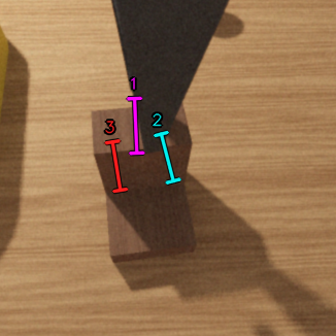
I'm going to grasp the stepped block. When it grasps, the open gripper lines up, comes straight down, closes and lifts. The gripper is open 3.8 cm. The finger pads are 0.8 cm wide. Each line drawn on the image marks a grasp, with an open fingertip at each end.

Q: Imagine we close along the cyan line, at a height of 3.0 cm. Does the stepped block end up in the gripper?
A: Yes.
